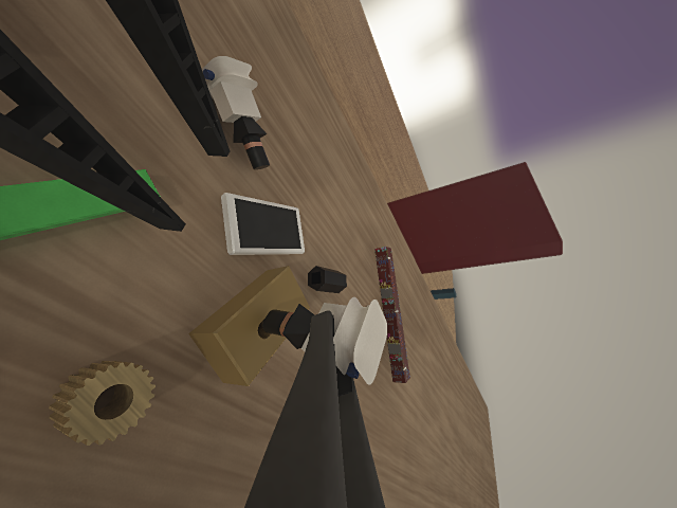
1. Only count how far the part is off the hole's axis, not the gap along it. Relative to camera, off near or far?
Near
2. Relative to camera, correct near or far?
Far
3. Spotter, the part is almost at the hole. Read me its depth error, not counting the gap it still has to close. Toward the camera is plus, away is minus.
+2 mm
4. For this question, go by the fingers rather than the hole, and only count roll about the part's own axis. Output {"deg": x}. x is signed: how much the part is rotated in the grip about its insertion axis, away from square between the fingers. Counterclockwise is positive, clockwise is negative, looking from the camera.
{"deg": 17}
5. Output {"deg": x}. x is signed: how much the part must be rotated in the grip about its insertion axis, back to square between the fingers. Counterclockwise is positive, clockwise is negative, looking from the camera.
{"deg": -17}
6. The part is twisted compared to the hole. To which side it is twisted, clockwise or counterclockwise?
Counterclockwise
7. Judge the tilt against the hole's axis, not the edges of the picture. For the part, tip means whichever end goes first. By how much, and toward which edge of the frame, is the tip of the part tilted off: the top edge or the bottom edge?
10° toward the top edge
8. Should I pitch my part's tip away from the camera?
Yes.
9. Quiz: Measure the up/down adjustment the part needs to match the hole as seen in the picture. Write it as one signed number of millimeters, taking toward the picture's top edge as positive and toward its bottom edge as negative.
-3 mm
